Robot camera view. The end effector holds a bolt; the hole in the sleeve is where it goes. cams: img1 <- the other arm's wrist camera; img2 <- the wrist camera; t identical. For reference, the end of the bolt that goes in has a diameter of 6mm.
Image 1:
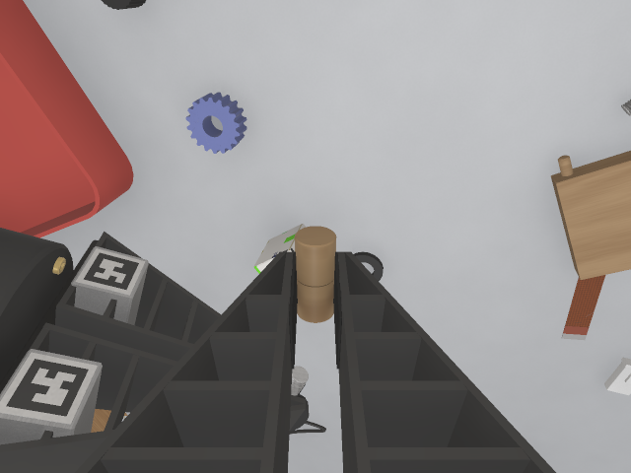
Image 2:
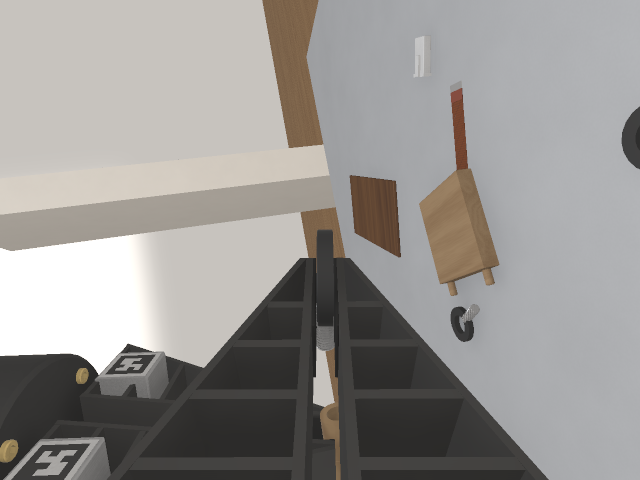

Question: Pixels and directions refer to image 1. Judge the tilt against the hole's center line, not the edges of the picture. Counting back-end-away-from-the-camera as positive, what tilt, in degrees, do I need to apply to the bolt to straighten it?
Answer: -7 degrees

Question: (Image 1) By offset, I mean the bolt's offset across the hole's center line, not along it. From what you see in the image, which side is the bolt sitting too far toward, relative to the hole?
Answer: The left

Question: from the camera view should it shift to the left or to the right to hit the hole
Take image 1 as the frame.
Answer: to the right

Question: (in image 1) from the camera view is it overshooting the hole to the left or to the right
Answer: to the left

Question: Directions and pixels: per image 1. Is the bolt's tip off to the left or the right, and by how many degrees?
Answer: The right, 22°

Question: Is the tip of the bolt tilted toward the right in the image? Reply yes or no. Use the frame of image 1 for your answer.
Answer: yes

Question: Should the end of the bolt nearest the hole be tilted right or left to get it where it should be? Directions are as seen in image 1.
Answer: left
